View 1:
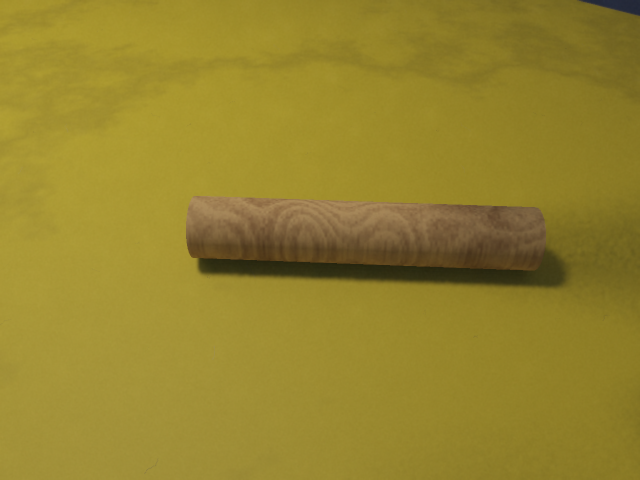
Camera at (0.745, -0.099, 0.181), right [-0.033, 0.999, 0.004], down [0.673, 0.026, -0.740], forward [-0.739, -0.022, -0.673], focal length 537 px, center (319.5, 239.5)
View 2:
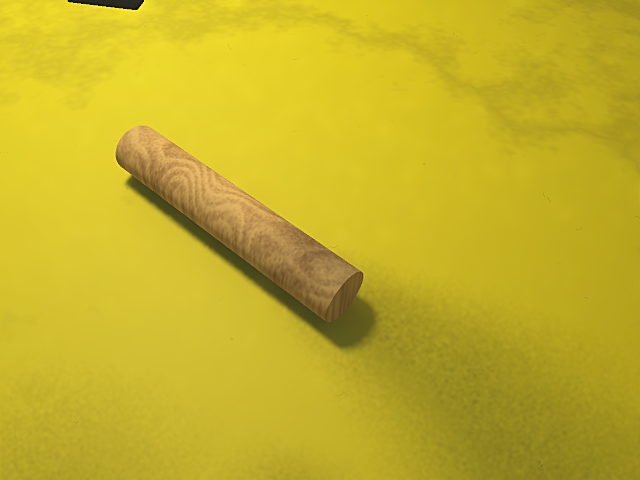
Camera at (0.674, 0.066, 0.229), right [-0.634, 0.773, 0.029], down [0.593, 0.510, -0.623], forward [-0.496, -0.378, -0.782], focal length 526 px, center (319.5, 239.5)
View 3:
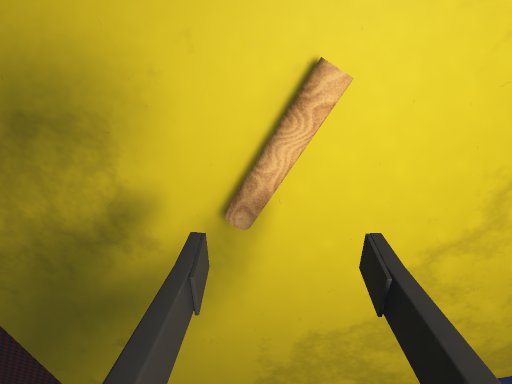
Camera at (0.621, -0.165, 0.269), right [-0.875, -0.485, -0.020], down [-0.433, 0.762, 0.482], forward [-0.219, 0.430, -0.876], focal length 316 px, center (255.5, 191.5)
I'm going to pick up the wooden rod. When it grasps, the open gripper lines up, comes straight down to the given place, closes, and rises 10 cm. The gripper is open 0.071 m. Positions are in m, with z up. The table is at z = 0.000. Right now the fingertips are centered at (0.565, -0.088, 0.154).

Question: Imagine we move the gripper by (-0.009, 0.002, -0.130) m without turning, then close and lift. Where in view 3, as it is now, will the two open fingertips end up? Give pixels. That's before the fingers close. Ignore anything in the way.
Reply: (240, 155) and (325, 155)

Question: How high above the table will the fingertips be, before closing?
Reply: 0.024 m

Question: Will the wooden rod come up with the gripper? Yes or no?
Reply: No

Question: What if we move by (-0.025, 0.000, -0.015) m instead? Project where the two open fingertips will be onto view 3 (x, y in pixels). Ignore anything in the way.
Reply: (254, 250) and (392, 251)

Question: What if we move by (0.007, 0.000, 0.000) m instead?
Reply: (193, 243) and (349, 244)

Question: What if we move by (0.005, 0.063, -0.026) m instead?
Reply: (164, 288) and (279, 289)

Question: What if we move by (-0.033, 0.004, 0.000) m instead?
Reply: (264, 282) and (409, 283)
